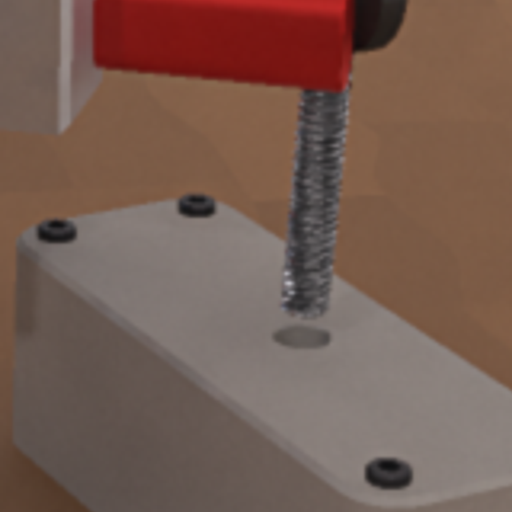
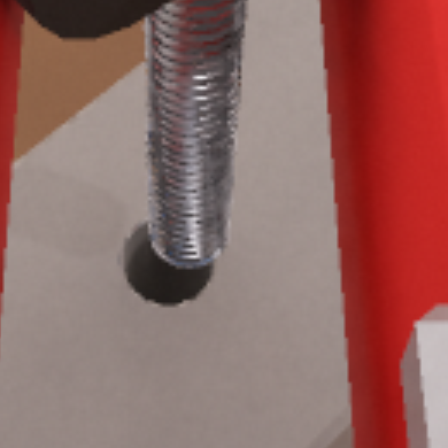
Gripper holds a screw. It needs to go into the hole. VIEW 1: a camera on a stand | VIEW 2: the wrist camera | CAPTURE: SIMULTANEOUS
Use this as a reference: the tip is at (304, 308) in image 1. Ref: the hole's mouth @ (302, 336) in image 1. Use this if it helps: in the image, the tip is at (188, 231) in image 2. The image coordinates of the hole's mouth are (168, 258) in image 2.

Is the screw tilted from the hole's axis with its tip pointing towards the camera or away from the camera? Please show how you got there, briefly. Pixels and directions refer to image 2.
Tip at (188, 231)
20 mm back along its center line: (193, 82)
If it were straight, that would be at (191, 95)
The difference has a component of 12.9 px away from the camera
At about 14.4 px/mm, that's 12.9 / 14.4 = 0.9 mm
Its top leans asin(0.9 / 20) = 3° that way, so its tip points towards the camera
Answer: towards

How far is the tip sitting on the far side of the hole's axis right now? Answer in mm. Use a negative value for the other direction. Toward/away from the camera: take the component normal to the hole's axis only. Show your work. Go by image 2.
Image 2: tip at (188, 231), hole at (168, 258)
Image 1: tip at (304, 308), hole at (302, 336)
Let g be the gap along the axis, d the offset away from image 2's camera, and s the offset to the right in image 2
s ≈ 1.5 mm
In image 2 it looks 1.9 mm out along the axis: 0.39 g + 0.92 d - 0.02 s = 1.9
In image 1 it looks 3.2 mm out along the axis: 0.92 g - 0.07 d - 0.4 s = 3.2
Solving: g = 4.2 mm, d = 0.3 mm
Answer: 0.3
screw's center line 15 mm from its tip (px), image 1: (315, 190)
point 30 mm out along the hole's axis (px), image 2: (167, 49)
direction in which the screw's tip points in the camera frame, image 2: [0.00, 0.66, 0.75]
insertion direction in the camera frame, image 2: [0.00, 0.62, 0.78]
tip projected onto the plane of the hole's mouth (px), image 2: (188, 255)
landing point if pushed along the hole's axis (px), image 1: (302, 341)
